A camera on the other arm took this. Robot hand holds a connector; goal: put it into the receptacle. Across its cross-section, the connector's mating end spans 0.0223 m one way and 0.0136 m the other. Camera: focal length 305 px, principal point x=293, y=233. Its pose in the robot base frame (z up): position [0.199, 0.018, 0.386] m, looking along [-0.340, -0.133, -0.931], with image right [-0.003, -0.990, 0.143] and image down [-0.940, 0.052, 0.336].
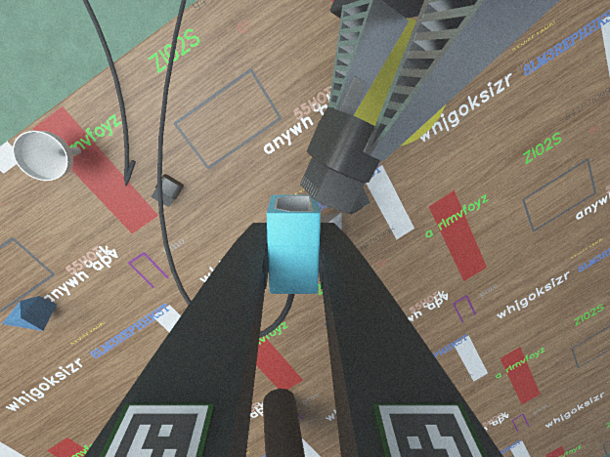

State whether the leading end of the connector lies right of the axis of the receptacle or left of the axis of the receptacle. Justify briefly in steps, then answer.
Leading end at x=321, y=197, receptacle at x=293, y=203
Gap along the axis ≈ 5.6 mm
Pushed straight in, it lands at x=321, y=211
Its miss has a component of 27.6 px right
Scale that way ≈ 2.48 px/mm
Offset = 27.6 / 2.48 = 11.1 mm
Answer: Right

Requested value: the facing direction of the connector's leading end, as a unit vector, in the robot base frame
[-0.92, 0.39, -0.09]

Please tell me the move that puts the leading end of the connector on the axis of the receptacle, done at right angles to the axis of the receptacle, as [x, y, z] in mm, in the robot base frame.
[0.3, 8.8, -13.1]

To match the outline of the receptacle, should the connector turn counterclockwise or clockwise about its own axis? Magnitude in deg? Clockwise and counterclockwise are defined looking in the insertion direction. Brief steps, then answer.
Across its leading end, its midline runs from x=306, y=191 to x=336, y=201
Matched to the receptacle, that would run from x=305, y=190 to x=337, y=203
So it's rolled about 19° counterclockwise
Answer: Clockwise, 19°

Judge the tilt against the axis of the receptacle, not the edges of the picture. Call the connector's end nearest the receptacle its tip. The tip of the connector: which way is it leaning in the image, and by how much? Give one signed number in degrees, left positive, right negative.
23°

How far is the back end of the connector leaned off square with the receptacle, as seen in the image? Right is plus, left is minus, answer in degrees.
23°

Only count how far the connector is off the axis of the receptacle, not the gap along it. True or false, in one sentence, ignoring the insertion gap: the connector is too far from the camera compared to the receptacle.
False, it is not too far from the camera.

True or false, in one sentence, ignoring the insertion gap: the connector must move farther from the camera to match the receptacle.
True, it must move farther from the camera.

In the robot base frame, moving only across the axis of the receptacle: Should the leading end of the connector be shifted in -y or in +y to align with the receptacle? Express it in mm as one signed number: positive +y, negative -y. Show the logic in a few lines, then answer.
Move right ≈ -11.1 mm, along [0.00, -0.98, 0.19]
Move away from the camera ≈ 11.2 mm, along [0.02, -0.19, -0.98]
y: -11.1 × -0.98 + 11.2 × -0.19 = 8.8 mm
Answer: 8.8
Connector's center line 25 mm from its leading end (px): x=352, y=133
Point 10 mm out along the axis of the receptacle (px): x=293, y=179
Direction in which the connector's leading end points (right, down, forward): [-0.39, 0.85, 0.34]
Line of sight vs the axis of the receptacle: 74°
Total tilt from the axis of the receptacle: 23°
